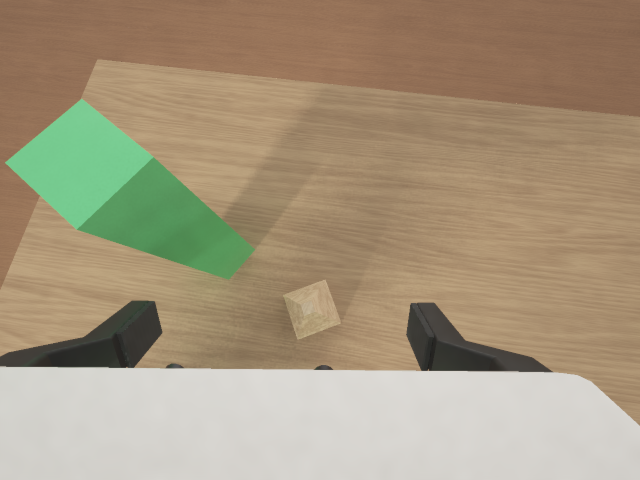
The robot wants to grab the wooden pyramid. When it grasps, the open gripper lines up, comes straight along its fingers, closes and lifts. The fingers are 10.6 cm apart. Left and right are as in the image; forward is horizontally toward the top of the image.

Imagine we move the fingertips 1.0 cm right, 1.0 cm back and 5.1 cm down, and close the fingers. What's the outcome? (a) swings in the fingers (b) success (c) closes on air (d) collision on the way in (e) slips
e
